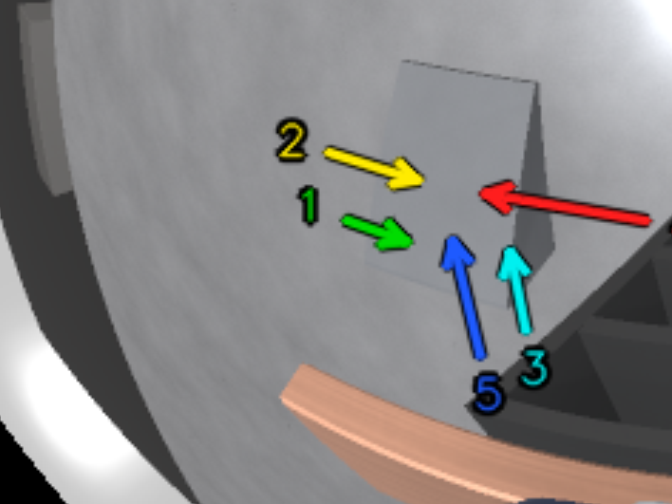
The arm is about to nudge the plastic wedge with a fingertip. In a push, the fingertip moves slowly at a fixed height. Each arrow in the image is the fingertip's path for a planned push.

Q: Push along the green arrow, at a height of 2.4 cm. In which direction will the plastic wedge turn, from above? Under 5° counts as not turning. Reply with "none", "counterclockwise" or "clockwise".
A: counterclockwise
